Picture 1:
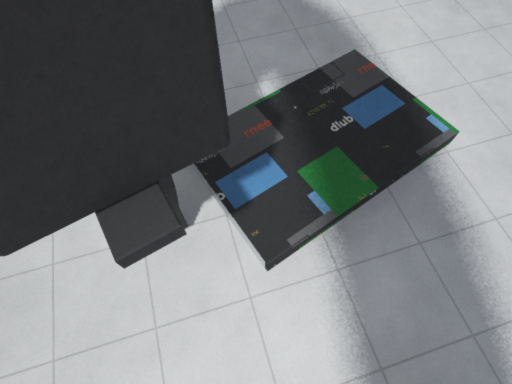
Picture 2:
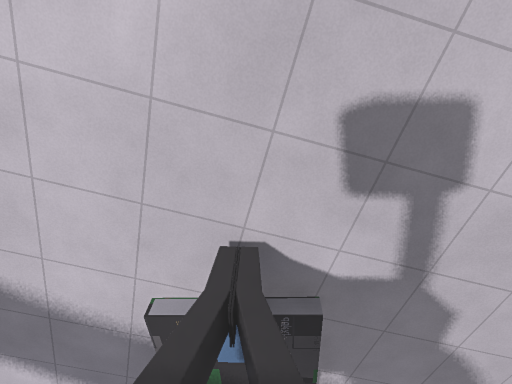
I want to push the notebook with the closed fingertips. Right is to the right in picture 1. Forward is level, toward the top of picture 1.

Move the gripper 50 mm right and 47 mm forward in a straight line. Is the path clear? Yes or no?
No
